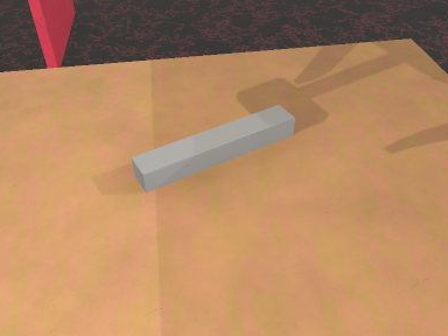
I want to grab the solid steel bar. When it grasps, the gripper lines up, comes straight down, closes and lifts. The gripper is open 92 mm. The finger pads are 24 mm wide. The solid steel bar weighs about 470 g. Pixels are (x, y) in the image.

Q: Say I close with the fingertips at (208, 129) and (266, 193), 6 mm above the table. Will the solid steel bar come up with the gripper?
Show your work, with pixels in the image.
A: Way in: clear.
The fingers overlap it by 13 mm from their tips.
Width at the pads: 23 mm
Once gripped, the pads press on it head-on.
Weight: about 470 g
Center of mass: (216, 145), 7 mm horizontally from the middle of where it's gripped
The pads can hold that.
Answer: Yes.
